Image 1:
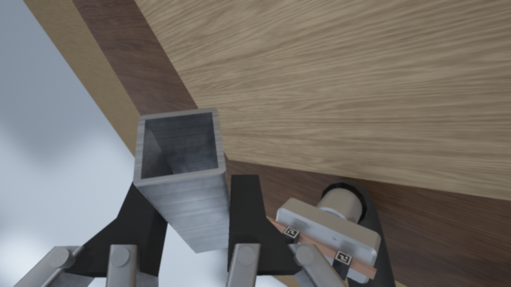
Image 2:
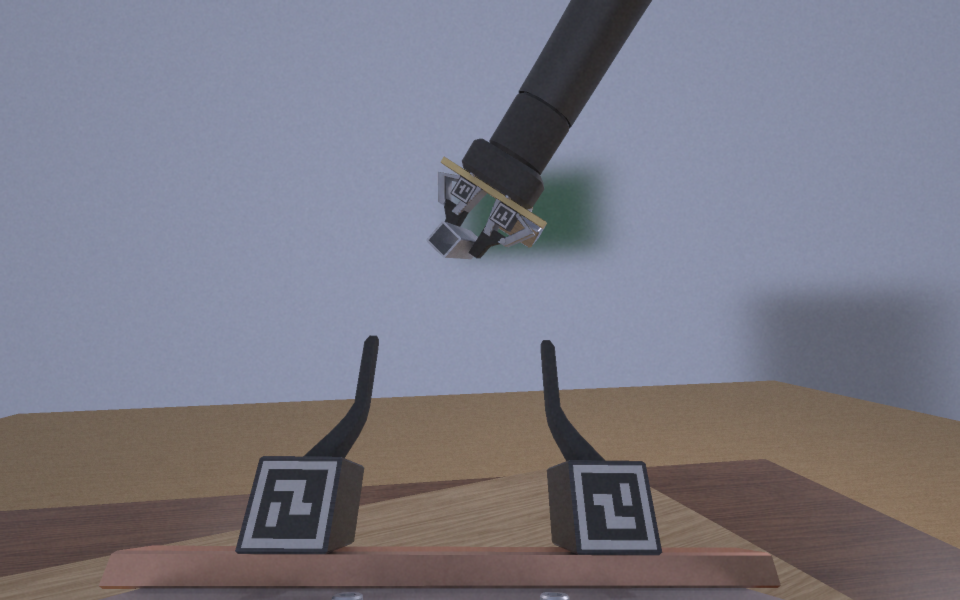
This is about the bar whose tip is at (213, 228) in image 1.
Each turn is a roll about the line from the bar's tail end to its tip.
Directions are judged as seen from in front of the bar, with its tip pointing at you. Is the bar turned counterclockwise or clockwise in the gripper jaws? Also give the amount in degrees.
10° clockwise
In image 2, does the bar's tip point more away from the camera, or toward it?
Toward
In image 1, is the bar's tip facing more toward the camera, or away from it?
Away
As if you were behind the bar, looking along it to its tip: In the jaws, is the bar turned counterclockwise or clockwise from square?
Counterclockwise
